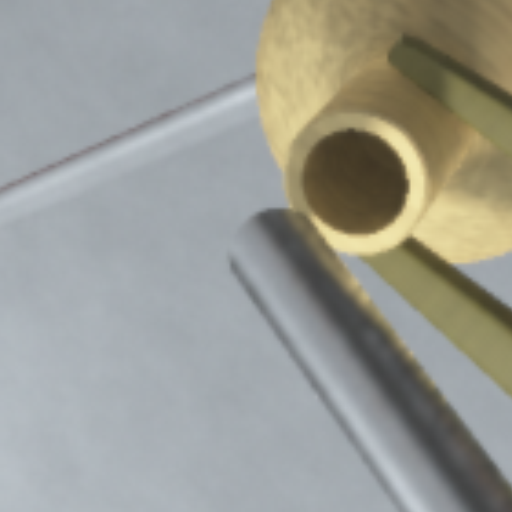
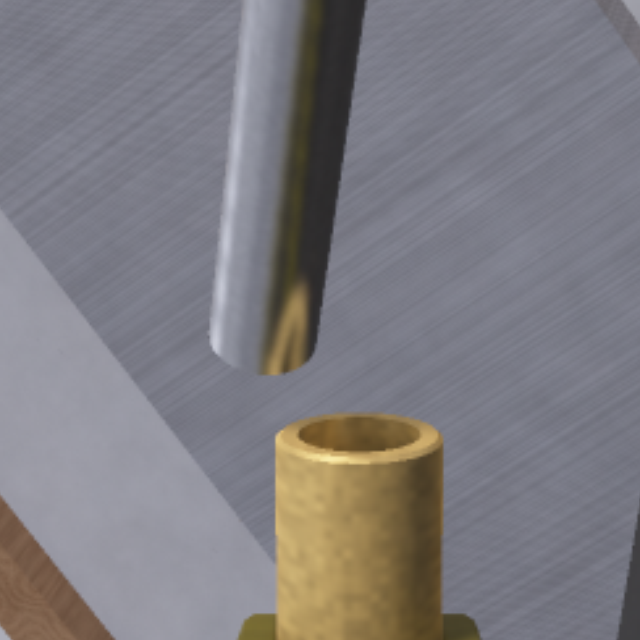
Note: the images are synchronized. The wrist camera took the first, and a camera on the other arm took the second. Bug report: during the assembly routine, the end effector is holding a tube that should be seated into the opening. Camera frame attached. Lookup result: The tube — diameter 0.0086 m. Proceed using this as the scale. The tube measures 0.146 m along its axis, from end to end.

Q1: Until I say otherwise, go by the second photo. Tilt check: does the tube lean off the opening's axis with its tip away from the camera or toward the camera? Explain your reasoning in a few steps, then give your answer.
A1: If it were straight, the tube would be seen about 76° from end-on
It's seen about 47° from end-on
Its rear end leans 76 - 47 = 29° toward the camera, so its tip points away from the camera
Answer: away
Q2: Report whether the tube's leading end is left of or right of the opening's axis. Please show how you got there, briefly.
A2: Tip at [262, 337], opening at [359, 434]
Gap along the axis ≈ 7.5 mm
Pushed straight in, it lands at [264, 428]
Its miss has a component of 95.3 px left
Scale that way ≈ 12.55 px/mm
Offset = 95.3 / 12.55 = 7.6 mm
Answer: left
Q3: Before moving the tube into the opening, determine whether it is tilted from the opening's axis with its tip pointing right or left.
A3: left
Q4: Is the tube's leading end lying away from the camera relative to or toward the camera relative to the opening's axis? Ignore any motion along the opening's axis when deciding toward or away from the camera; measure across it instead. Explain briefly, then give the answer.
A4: The second photo: tip at [262, 337], opening at [359, 434]
The first photo: tip at [276, 252], opening at [355, 182]
Let g be the gap along the axis, d the offset away from the second photo's camera, and s the offset to the right in the second photo
s ≈ -7.6 mm
In the second photo it looks 7.6 mm out along the axis: 0.96 g + 0.28 d + 0.01 s = 7.6
In the first photo it looks -1.4 mm across the axis (right is positive): -1.0 d - 0.05 s = -1.4
Solving: g = 7.5 mm, d = 1.8 mm
Answer: away
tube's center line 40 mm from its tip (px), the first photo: [420, 452]
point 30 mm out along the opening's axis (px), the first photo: [295, 255]
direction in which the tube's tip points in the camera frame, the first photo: [-0.43, -0.53, 0.73]
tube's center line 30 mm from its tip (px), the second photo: [301, 26]
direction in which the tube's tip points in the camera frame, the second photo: [-0.12, 0.71, 0.70]
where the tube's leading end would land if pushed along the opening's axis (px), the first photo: [291, 234]
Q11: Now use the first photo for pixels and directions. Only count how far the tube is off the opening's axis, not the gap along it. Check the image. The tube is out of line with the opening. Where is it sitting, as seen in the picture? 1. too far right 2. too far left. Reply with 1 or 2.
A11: 2
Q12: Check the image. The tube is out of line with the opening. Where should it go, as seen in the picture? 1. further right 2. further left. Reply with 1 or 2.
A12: 1
